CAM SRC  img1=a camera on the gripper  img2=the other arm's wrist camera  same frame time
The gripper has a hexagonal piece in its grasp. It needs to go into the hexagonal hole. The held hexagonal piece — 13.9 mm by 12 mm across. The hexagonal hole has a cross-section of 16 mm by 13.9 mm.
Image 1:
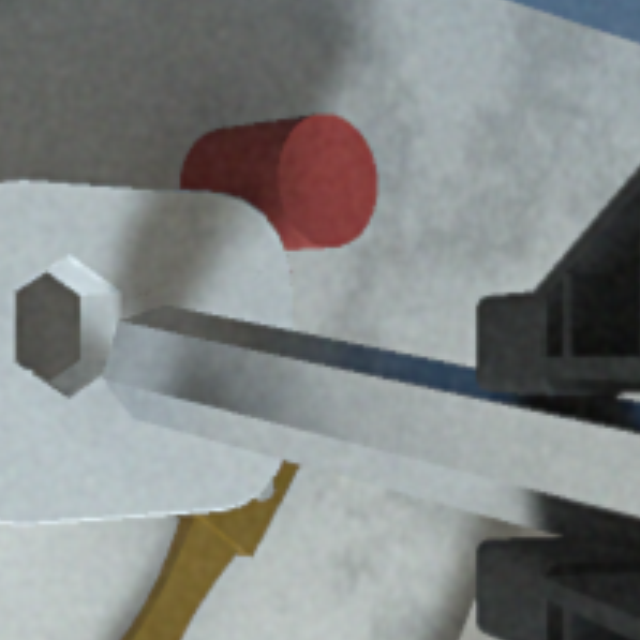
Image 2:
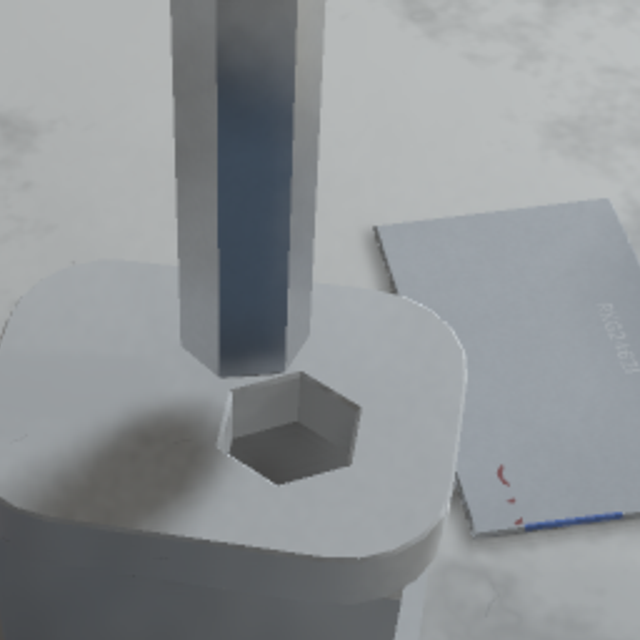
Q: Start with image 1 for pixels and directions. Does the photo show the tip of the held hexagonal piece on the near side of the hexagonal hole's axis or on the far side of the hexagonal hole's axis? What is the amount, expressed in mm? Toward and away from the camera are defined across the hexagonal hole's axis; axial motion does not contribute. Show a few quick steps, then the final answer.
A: Image 1: tip at (144, 360), hexagonal hole at (68, 326)
Image 2: tip at (245, 346), hexagonal hole at (289, 427)
Let g be the gap along the axis, d the offset away from image 1's camera, and s the offset downward in image 1
s ≈ 4.1 mm
In image 1 it looks 8.7 mm out along the axis: 0.56 g + 0.83 d - 0.01 s = 8.7
In image 2 it looks -5.3 mm across the axis (right is positive): -1.0 d + 0.09 s = -5.3
Solving: g = 7.2 mm, d = 5.7 mm
Answer: far side, 5.7 mm
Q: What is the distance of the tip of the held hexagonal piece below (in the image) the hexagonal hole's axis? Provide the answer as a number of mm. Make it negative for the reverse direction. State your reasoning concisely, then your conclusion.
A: Tip at (144, 360), hexagonal hole at (68, 326)
Gap along the axis ≈ 7.2 mm
Pushed straight in, it lands at (109, 360)
Its miss has a component of 34.6 px toward the bottom of the picture
Scale that way ≈ 8.39 px/mm
Offset = 34.6 / 8.39 = 4.1 mm
Answer: 4.1
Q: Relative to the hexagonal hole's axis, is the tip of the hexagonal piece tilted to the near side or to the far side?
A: near side
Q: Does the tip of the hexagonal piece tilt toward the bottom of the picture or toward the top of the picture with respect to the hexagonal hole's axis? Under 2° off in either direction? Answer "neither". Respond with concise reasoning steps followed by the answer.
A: Tip at (144, 360)
50 mm back along its center line: (458, 435)
If it were straight, that would be at (448, 361)
The difference has a component of 74.8 px toward the bottom of the picture
At about 10.16 px/mm, that's 74.8 / 10.16 = 7.4 mm
Its rear end leans asin(7.4 / 50) = 9° that way, so its tip points toward the top of the picture
Answer: up
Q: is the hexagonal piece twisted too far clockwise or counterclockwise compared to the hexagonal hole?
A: clockwise
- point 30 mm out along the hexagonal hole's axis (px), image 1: (228, 322)
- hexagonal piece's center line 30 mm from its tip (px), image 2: (247, 80)
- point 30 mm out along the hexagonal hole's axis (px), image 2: (304, 208)
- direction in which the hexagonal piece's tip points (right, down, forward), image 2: [0.05, 0.68, 0.74]
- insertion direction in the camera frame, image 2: [0.05, 0.56, 0.83]
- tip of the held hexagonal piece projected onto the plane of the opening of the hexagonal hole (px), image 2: (243, 393)
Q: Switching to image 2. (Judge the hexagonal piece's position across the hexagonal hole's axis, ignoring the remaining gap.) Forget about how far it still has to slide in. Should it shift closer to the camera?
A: Yes
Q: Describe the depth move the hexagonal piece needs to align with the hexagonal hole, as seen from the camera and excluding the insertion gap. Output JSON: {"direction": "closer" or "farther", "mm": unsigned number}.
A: {"direction": "closer", "mm": 4.8}
